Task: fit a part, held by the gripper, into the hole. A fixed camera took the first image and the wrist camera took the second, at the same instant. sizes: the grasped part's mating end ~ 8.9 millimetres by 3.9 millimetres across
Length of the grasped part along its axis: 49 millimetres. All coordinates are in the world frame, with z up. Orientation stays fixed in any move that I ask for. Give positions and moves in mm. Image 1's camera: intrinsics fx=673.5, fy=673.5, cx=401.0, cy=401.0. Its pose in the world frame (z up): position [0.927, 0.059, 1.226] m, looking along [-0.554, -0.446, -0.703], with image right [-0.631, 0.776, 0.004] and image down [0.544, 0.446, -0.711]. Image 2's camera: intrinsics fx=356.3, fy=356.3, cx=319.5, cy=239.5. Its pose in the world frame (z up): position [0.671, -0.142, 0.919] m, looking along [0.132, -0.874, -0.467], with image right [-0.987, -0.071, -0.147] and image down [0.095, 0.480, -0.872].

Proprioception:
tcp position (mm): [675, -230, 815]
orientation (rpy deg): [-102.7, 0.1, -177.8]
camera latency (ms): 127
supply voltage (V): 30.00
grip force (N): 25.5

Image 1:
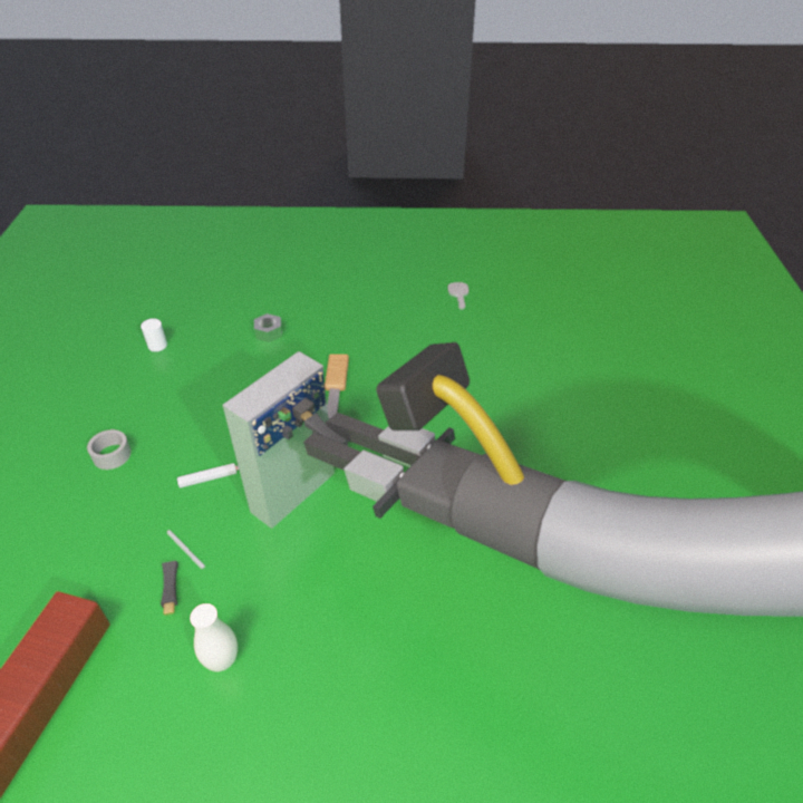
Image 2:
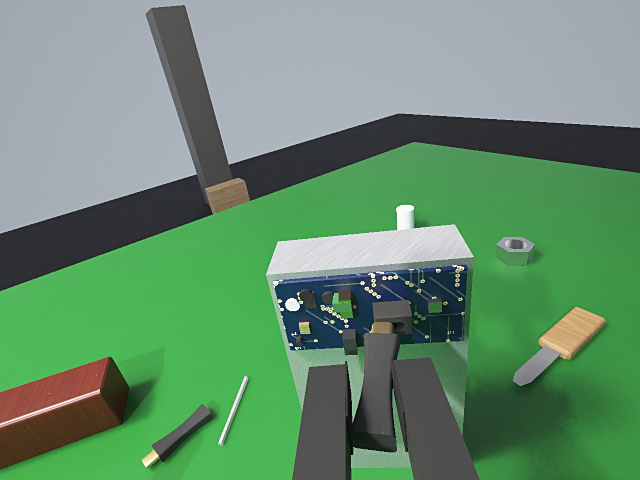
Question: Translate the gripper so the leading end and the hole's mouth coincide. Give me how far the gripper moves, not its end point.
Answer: [-4, -1, -2]
